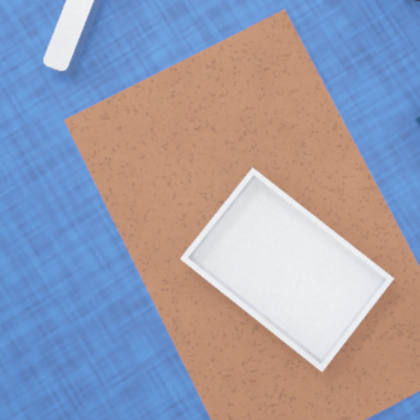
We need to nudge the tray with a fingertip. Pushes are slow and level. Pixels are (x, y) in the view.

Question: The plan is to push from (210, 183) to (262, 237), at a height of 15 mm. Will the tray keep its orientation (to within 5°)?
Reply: Yes.
